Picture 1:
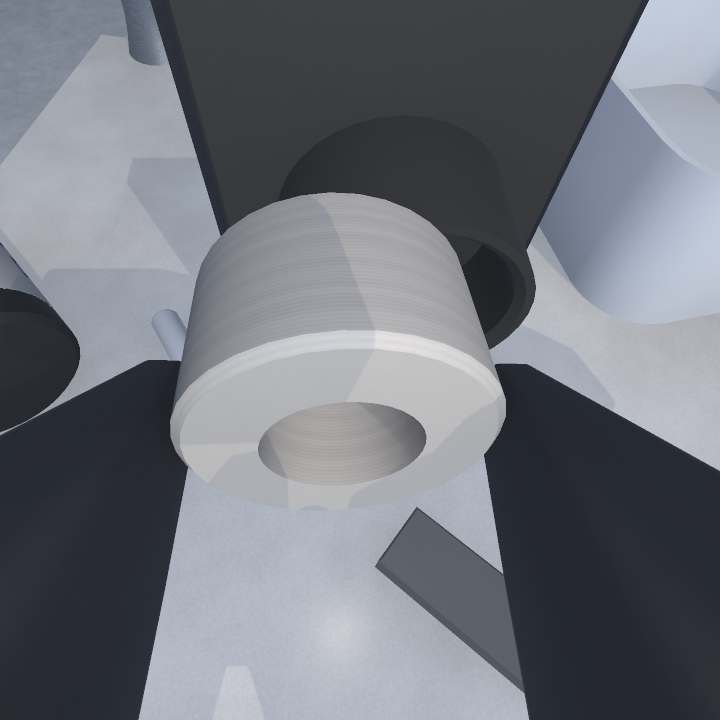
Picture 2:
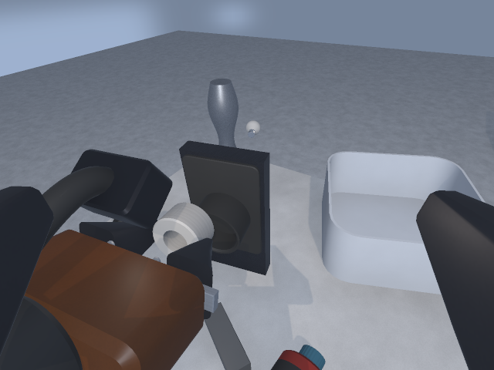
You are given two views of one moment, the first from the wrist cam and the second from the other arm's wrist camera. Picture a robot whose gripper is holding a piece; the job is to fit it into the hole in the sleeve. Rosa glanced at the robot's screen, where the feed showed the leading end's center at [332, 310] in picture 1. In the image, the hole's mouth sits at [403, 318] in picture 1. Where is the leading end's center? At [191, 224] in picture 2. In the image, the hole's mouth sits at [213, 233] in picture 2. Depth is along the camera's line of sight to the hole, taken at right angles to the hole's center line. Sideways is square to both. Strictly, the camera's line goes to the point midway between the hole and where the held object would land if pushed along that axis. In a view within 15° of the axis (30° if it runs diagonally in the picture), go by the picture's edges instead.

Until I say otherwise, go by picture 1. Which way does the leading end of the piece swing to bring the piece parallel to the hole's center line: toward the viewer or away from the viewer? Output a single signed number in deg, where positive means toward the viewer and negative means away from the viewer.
9

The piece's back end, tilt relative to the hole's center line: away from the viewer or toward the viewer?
Toward

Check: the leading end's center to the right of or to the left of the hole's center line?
Left

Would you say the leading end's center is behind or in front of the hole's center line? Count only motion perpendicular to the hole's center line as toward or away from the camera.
In front

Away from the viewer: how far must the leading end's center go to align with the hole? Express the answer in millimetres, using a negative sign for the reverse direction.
15.7

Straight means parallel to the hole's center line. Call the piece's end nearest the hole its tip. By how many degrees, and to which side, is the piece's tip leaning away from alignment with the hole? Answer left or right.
2 degrees, left

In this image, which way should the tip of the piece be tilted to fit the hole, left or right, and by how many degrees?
Right, 2 degrees
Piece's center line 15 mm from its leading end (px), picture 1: [339, 392]
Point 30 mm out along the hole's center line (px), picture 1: [425, 478]
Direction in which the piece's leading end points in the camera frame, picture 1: [-0.09, -0.77, 0.63]
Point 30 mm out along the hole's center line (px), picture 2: [195, 261]
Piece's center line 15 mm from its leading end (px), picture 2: [181, 235]
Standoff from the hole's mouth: 7.9 mm
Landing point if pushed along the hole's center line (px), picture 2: [196, 217]
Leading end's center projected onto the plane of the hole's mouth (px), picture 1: [330, 269]
